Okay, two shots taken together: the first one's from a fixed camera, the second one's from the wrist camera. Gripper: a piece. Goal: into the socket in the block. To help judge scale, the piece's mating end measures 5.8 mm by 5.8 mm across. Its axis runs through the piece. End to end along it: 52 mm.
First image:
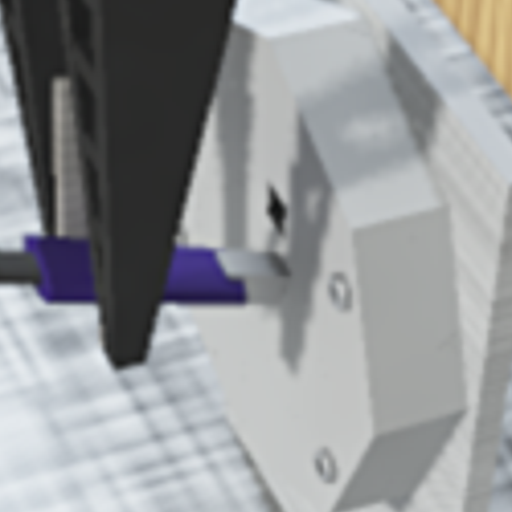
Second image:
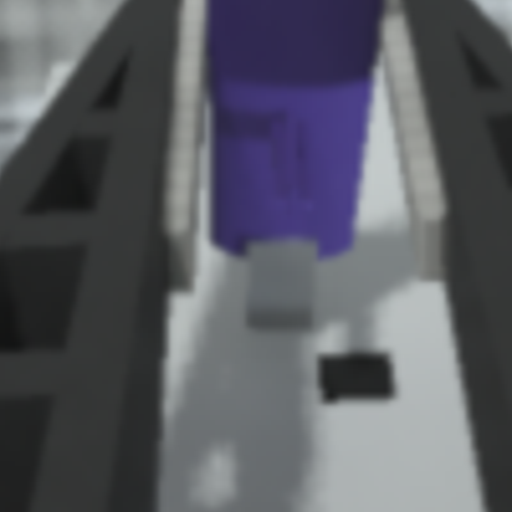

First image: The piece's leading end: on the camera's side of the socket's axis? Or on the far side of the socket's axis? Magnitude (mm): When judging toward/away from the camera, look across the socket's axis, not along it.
0.7 mm to the far side

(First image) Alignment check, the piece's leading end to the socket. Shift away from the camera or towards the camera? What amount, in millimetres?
0.7 mm towards

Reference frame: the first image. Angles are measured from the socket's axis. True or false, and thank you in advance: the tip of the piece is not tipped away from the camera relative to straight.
False

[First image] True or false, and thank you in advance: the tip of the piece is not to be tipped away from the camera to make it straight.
True

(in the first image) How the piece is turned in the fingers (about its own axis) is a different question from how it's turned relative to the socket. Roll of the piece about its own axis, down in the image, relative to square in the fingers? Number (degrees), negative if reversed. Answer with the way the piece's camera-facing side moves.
1

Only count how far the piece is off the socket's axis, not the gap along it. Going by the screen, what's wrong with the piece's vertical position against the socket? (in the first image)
It's low

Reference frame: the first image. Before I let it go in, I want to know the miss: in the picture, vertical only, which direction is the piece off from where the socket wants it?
Down

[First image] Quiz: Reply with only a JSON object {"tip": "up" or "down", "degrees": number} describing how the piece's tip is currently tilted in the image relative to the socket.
{"tip": "down", "degrees": 15}

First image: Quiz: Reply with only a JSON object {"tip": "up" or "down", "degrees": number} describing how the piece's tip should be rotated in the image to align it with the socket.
{"tip": "up", "degrees": 15}
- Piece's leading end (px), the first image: x=280, y=279
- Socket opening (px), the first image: x=276, y=210
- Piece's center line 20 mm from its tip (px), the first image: x=157, y=273
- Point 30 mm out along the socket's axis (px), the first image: x=88, y=256
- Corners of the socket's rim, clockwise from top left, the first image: x=268, y=182, x=285, y=206, x=284, y=238, x=267, y=213
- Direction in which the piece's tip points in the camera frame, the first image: [0.88, -0.04, 0.48]
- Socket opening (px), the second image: x=356, y=376
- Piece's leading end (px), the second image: x=277, y=303
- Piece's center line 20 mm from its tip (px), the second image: x=287, y=136
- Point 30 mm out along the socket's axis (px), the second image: x=339, y=45
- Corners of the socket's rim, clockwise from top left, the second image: x=318, y=354, x=389, y=350, x=395, y=398, x=321, y=402
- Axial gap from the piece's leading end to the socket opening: 1.9 mm
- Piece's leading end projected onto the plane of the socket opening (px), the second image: x=278, y=322
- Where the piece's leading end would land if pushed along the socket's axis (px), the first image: x=291, y=276

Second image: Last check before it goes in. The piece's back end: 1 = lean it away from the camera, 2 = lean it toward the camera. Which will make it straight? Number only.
1

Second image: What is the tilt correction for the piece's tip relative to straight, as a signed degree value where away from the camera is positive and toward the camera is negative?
-16°
